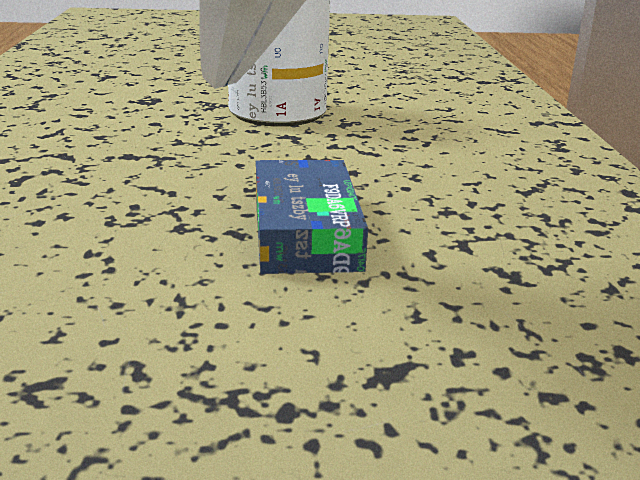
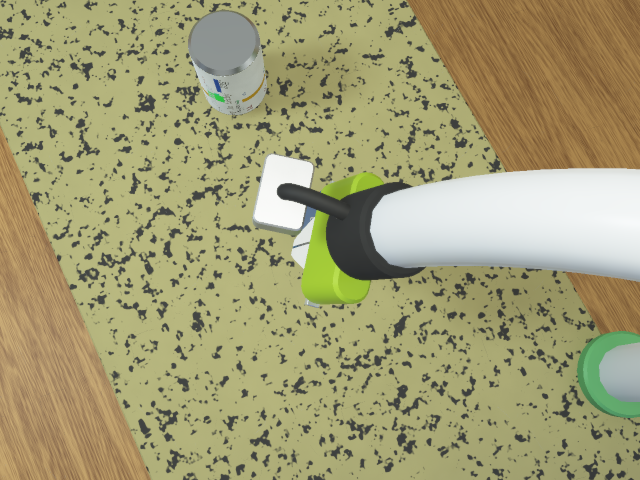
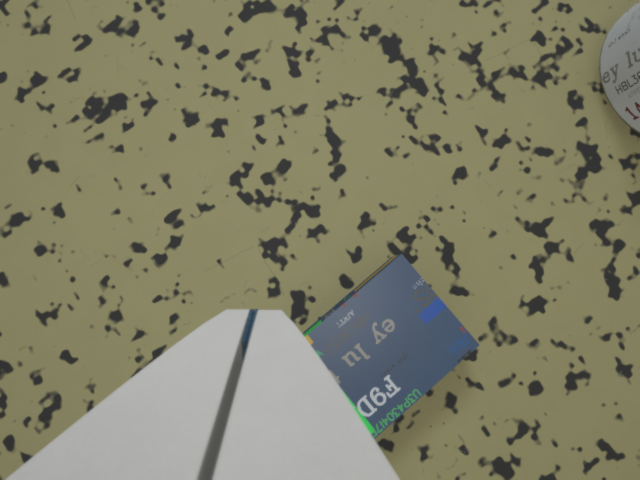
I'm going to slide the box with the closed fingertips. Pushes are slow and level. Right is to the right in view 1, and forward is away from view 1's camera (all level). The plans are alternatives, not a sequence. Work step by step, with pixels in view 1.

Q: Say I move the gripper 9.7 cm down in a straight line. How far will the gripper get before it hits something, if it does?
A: Path of the gripper's tip: (219, 81) to (224, 269)
Height above the table: 8.1 cm to -1.6 cm
After 6.9 cm, a finger hits the box at (258, 197).
Answer: About 6.9 cm

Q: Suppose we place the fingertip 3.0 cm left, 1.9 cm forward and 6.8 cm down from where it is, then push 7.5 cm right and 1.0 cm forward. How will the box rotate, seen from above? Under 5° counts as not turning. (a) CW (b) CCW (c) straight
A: Center of mass: (305, 211)
Path: (169, 201) to (313, 198)
Looking along the push, its line passes 1.4 cm left of the center of mass.
Pushing on the left turns it clockwise.
Answer: a

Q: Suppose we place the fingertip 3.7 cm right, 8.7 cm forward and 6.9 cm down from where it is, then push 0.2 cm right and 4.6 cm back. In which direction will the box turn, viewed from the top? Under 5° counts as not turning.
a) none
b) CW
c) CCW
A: Center of mass: (305, 211)
Path: (301, 160) to (304, 189)
The line of the push goes through the center of mass.
That leaves almost no lever to turn it.
Answer: a

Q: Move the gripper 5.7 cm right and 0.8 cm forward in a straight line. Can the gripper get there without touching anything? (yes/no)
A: Path of the gripper's tip: (219, 81) to (343, 80)
Height above the table: 8.1 cm to 8.1 cm
Nothing is in the way.
Answer: yes

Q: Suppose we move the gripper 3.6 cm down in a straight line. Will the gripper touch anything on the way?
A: Path of the gripper's tip: (219, 81) to (221, 156)
Height above the table: 8.1 cm to 4.5 cm
Nothing is in the way.
Answer: No
